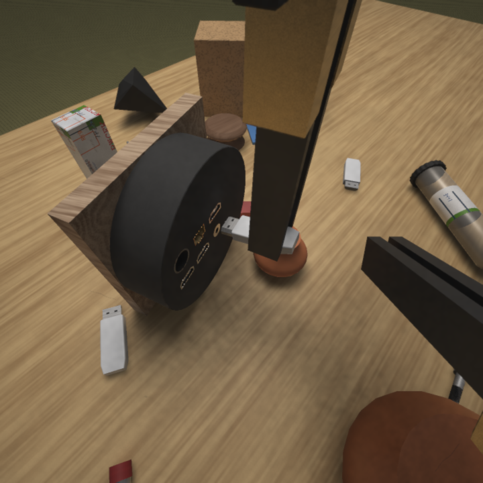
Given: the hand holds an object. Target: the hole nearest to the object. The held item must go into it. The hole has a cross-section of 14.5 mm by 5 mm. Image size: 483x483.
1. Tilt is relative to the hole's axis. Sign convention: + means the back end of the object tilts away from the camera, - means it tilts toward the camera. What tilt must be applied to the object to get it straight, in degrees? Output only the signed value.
+8.0

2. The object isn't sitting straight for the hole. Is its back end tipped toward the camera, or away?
Toward

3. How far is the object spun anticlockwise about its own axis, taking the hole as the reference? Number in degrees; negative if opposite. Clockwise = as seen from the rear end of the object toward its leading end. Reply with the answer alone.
-1.3

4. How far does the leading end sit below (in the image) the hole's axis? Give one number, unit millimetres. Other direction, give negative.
5.3

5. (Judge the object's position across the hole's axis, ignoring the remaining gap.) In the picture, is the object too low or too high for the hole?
It's too low in the picture.

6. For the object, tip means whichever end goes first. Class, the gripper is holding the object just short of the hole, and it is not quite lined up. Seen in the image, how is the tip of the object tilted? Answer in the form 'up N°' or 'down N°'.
down 4.7°

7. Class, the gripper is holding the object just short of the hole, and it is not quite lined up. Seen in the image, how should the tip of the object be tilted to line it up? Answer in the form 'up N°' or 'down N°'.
up 4.7°
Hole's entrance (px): x=214, y=211
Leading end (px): x=225, y=224
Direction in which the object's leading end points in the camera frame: [-0.89, -0.26, 0.37]
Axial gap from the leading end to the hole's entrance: 8.9 mm
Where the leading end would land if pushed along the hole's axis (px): x=213, y=219
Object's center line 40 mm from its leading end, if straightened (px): x=281, y=244
